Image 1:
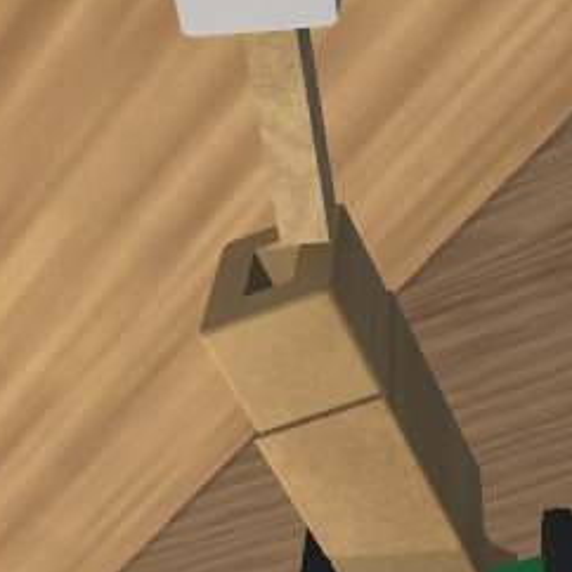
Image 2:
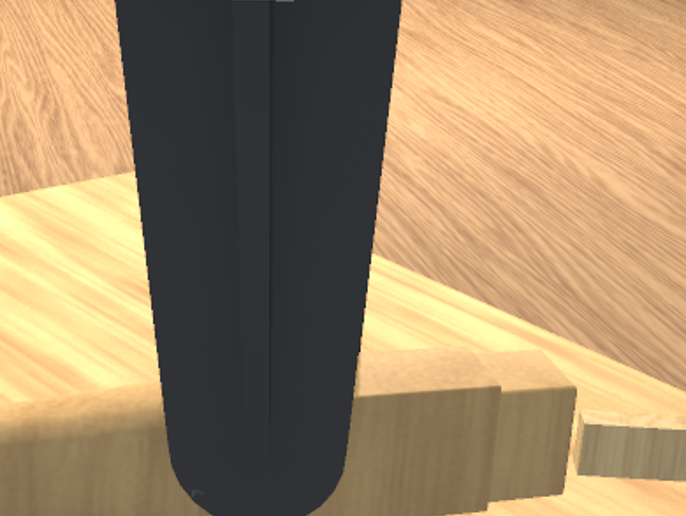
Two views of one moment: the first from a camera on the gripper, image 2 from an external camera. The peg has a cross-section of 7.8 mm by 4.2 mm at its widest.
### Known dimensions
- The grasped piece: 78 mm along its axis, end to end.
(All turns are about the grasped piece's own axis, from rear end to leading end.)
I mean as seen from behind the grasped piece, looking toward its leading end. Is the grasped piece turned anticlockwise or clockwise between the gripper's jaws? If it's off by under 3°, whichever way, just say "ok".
ok
